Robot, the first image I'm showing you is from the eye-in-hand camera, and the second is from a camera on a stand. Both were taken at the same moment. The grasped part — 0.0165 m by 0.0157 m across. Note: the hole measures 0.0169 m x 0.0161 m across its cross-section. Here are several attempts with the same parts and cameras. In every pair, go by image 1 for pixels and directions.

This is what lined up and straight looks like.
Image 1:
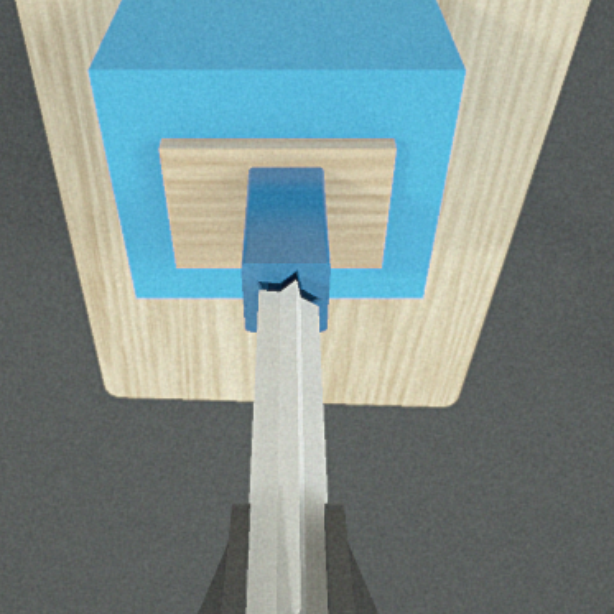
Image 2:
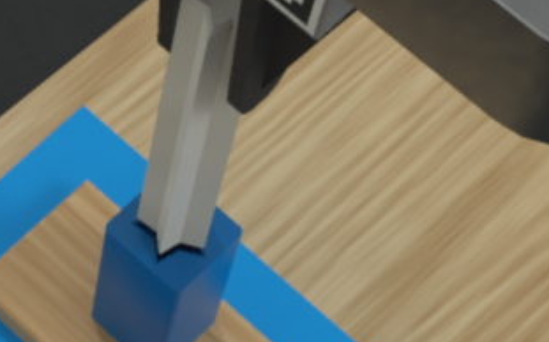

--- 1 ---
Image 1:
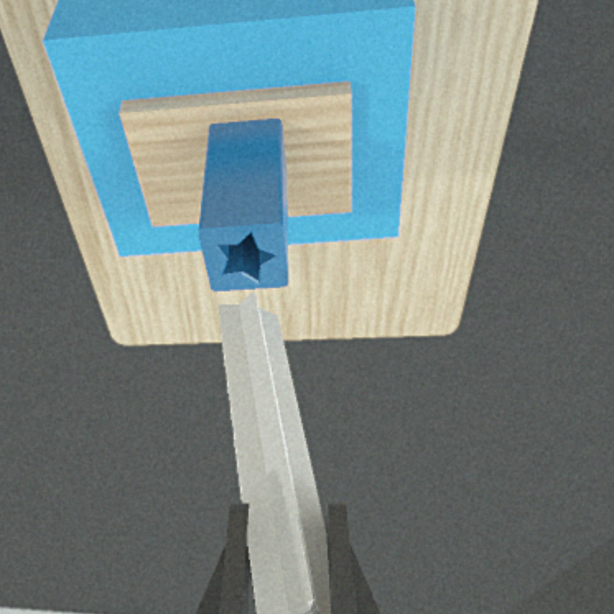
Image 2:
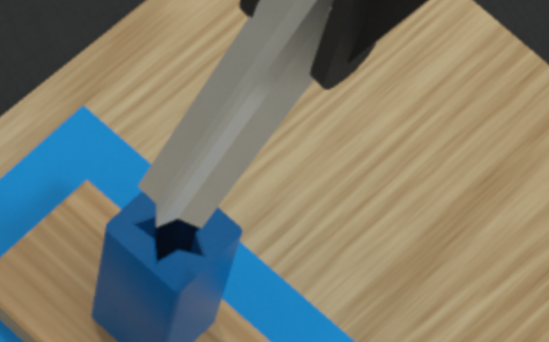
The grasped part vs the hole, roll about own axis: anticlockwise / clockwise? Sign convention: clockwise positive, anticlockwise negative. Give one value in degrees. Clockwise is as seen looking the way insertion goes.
5
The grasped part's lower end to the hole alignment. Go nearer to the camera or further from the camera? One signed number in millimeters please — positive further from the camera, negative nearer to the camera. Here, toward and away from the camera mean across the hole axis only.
-3
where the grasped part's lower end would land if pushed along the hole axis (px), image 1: (247, 267)
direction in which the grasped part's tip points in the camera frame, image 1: [-0.14, -0.74, 0.66]

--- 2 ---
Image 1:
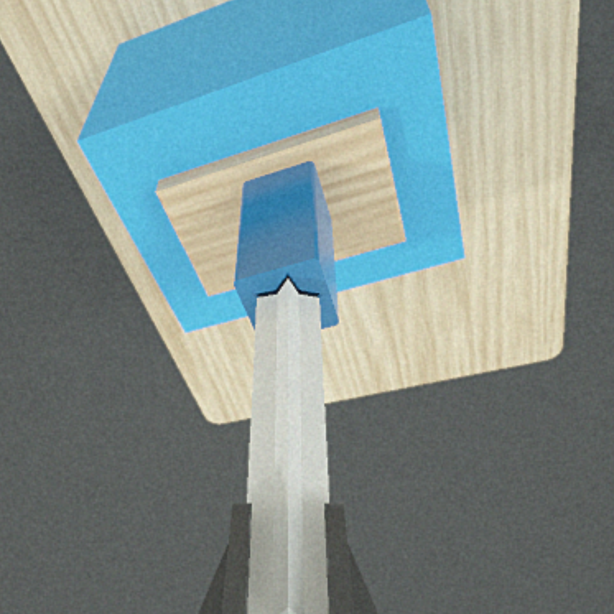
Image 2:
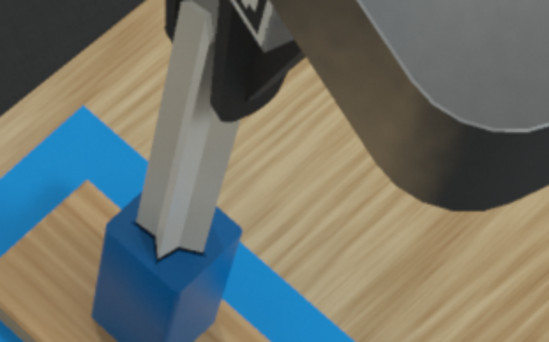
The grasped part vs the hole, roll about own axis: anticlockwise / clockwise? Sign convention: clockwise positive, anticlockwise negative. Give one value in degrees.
0
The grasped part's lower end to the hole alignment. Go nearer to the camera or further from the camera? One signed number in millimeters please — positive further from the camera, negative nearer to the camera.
0
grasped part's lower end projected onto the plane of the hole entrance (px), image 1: (288, 304)
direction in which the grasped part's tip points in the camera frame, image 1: [0.00, -0.77, 0.63]
